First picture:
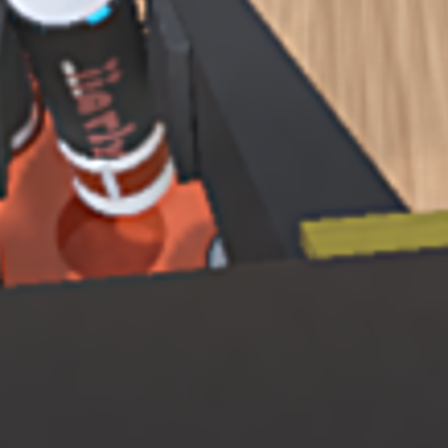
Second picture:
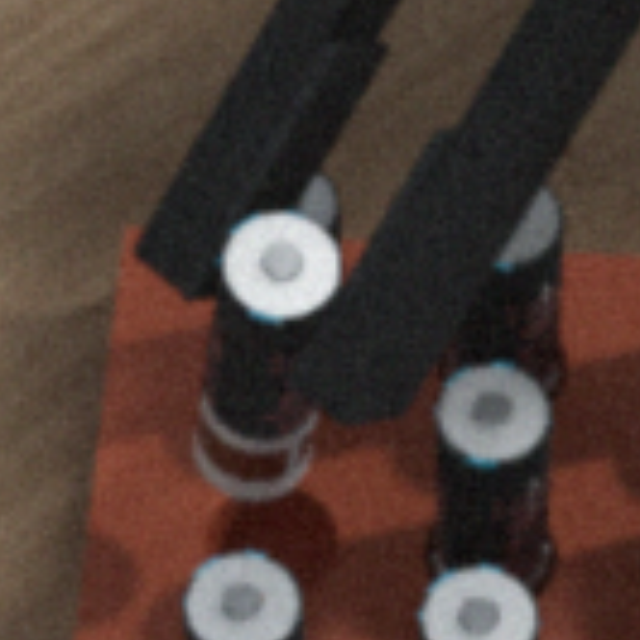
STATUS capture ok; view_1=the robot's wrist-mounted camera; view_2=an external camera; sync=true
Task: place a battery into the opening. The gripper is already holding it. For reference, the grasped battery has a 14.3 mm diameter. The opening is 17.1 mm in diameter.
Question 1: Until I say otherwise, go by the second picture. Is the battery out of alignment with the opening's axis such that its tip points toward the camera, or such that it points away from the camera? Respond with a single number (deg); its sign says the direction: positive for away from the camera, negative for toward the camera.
4

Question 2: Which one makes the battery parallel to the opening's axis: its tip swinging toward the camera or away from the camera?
Toward

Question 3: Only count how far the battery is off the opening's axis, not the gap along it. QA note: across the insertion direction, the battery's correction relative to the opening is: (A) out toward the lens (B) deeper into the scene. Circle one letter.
A

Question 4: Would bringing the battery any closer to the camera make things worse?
No

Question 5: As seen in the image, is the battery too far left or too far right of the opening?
Too far left

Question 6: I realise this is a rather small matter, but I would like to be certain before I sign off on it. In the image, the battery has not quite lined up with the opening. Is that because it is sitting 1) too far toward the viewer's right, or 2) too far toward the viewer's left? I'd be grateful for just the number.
2

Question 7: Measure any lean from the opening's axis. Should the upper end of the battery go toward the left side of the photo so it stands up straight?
Yes

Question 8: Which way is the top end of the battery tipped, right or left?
It's tipped right.
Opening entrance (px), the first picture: (110, 231)
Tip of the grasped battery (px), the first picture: (124, 166)
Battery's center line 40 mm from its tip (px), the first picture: (77, 19)
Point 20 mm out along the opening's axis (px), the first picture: (107, 174)
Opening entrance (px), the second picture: (271, 542)
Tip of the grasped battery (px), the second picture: (252, 449)
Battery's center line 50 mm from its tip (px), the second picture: (282, 264)
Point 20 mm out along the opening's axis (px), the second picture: (267, 466)
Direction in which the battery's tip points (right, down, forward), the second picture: [-0.10, 0.53, 0.84]
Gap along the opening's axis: 21.7 mm
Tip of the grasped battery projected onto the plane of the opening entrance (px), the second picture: (257, 532)
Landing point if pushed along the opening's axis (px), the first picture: (125, 229)

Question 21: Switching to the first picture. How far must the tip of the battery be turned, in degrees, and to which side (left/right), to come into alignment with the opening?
7 degrees, left
